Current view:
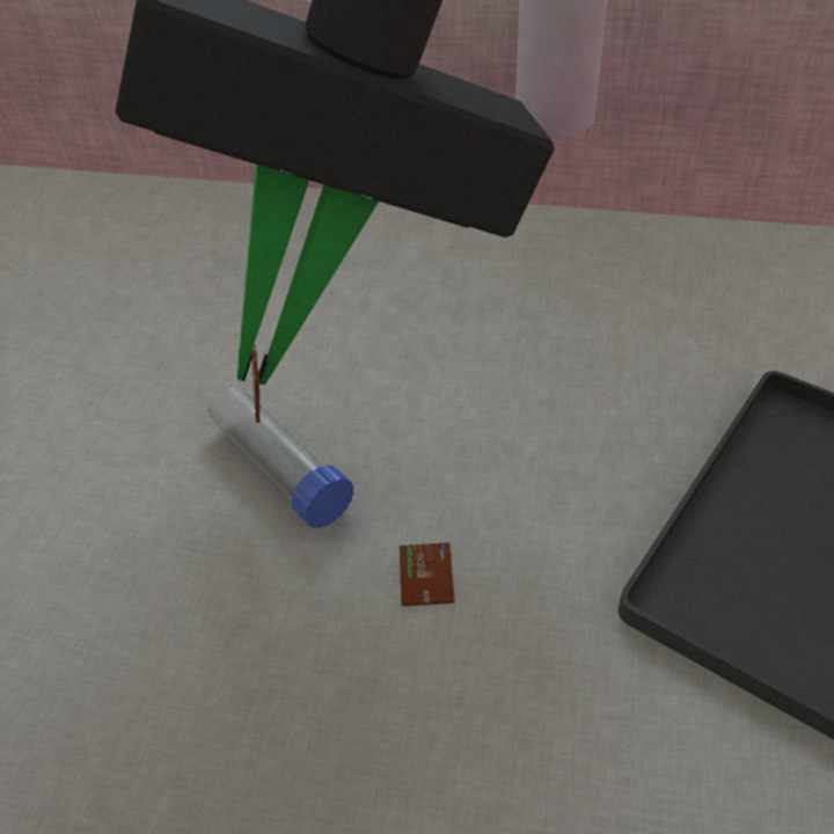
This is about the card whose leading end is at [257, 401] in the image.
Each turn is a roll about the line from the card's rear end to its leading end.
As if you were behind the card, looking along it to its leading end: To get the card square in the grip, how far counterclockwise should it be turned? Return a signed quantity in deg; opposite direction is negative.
+16
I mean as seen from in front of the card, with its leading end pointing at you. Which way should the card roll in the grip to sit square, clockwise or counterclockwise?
Clockwise
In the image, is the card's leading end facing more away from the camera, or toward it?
Toward
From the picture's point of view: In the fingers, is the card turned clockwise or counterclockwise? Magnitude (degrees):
Counterclockwise, 16 degrees
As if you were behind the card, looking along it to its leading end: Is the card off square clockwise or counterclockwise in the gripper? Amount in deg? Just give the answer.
Clockwise, 16 degrees
